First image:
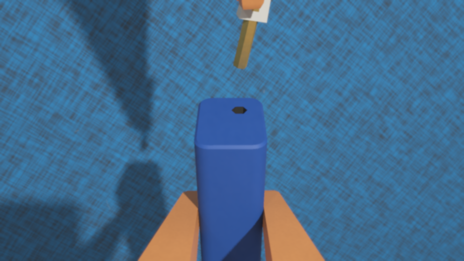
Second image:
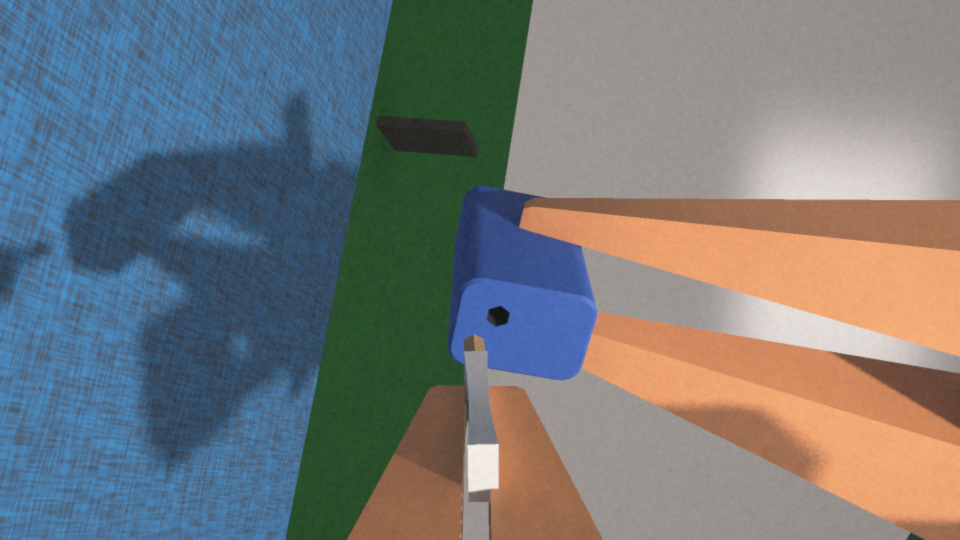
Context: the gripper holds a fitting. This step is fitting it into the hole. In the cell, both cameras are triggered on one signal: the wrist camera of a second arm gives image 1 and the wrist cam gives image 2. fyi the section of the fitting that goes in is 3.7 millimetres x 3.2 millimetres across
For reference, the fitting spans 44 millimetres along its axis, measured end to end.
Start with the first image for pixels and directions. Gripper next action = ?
Swing the fitting's back end 12° to the left, pivoting on its tip. Twist it 12° clockwise, as seen from its back end. Shift the fitting 4 mm nearer to the camera. Then push it straight in.
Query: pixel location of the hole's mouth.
(239, 110)
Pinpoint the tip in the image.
(239, 66)
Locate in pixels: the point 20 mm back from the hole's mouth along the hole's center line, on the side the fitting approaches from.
(240, 38)
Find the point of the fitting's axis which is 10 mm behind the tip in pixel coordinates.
(248, 29)
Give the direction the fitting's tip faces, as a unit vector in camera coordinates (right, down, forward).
[-0.21, 0.82, 0.53]
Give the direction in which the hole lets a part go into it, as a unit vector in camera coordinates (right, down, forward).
[0.00, 0.84, 0.54]
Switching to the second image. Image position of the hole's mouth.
(498, 316)
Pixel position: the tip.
(473, 344)
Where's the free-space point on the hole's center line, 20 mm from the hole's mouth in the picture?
(500, 381)
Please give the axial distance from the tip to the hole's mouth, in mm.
11 mm
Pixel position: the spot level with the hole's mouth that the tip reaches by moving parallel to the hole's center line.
(474, 311)
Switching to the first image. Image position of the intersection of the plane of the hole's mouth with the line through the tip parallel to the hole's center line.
(239, 102)
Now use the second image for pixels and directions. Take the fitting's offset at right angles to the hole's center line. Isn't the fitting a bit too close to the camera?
Yes
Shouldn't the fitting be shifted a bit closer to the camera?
No
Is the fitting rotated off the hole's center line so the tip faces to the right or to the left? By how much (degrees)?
left, 2°
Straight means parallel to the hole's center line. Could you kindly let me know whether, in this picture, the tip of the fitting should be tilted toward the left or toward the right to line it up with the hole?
The tip should be tilted toward the right.
